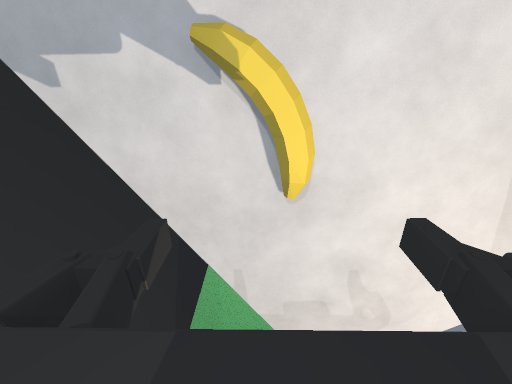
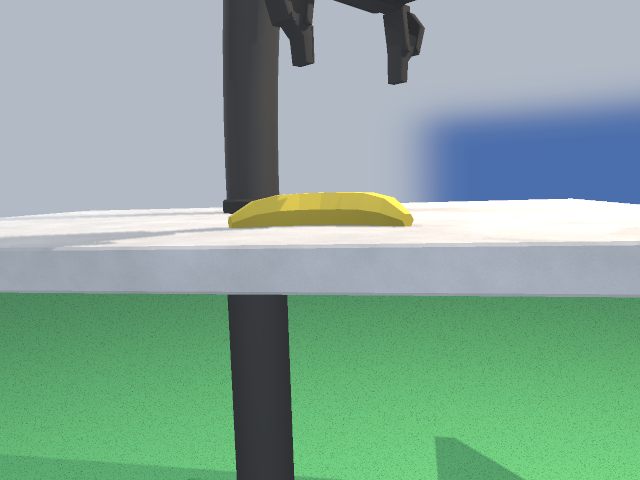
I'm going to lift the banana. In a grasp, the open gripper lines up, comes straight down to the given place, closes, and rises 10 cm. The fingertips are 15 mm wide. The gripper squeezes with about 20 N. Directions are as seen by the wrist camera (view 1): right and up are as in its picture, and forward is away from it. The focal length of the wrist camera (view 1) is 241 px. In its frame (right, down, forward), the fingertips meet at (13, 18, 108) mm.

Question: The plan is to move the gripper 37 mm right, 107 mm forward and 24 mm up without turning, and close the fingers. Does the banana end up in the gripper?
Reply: No.

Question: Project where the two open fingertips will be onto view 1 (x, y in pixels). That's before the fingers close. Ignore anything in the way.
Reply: (253, 185) and (370, 185)

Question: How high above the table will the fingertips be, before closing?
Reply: 14 mm
